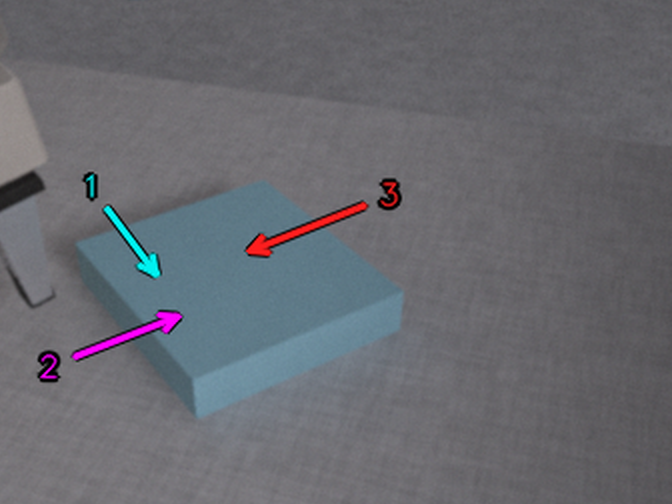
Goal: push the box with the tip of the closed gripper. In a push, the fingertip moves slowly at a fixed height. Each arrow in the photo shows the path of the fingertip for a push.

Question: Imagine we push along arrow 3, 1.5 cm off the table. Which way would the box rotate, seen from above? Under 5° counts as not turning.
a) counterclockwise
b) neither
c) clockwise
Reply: a
